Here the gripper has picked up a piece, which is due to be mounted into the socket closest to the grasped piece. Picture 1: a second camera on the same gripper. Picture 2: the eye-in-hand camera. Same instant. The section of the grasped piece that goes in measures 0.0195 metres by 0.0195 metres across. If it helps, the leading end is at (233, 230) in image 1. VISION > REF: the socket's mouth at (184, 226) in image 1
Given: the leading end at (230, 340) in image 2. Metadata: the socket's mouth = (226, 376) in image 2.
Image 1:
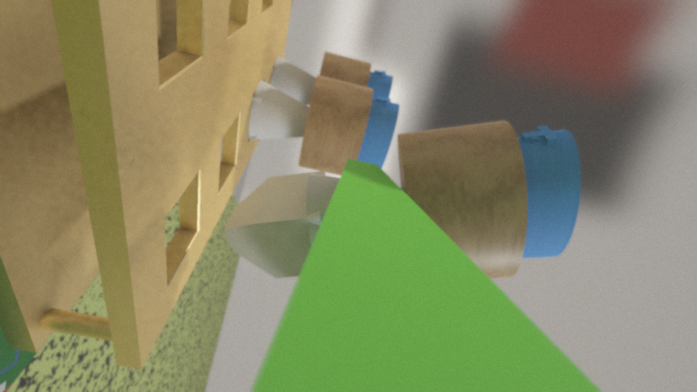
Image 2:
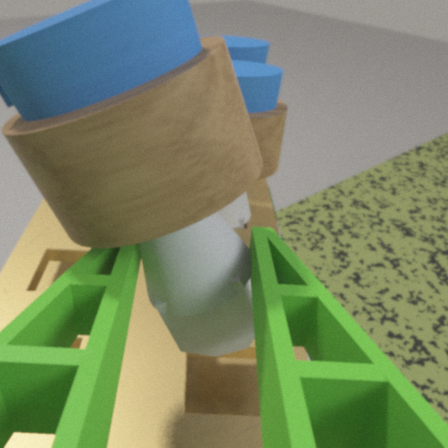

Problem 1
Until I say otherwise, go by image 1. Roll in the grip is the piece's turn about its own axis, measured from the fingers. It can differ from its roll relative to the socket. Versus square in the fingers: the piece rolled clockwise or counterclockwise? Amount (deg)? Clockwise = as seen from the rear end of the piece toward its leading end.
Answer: 4 degrees counterclockwise

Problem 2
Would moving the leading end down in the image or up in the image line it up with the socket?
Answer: Down

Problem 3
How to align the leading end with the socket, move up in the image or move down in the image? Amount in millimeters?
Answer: 1.3 mm down

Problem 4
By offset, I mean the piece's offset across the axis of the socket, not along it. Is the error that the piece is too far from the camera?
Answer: Yes

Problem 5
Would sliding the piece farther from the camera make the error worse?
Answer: Yes

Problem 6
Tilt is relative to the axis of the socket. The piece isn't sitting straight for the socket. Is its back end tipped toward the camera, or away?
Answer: Toward

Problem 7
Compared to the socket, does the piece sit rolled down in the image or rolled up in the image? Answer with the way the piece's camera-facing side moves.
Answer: Down
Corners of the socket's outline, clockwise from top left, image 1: (200, 170), (198, 230), (167, 285), (165, 219)
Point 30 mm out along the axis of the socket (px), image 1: (295, 248)
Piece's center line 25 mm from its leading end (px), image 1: (322, 221)
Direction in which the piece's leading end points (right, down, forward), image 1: [-0.99, 0.11, 0.11]
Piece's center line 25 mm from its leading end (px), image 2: (198, 270)
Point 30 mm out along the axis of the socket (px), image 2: (236, 295)
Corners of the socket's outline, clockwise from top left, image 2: (187, 342), (262, 346), (272, 415), (184, 412)
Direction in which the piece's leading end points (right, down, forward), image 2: [0.34, 0.79, 0.51]
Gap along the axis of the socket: 12.3 mm
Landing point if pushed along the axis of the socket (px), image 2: (227, 370)
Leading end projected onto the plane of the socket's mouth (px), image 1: (187, 221)
